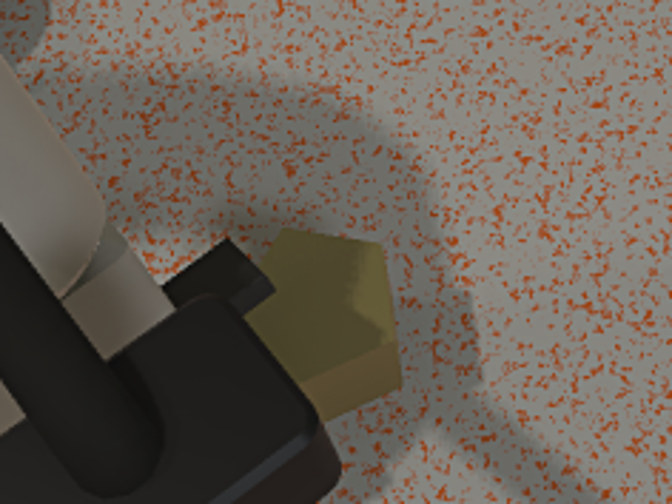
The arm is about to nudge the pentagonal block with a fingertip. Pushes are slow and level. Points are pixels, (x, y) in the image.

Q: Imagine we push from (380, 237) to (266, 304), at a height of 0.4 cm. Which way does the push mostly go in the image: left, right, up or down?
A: left

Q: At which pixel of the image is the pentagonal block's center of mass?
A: (325, 326)

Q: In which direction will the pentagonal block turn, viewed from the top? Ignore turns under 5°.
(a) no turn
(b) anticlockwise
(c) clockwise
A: b
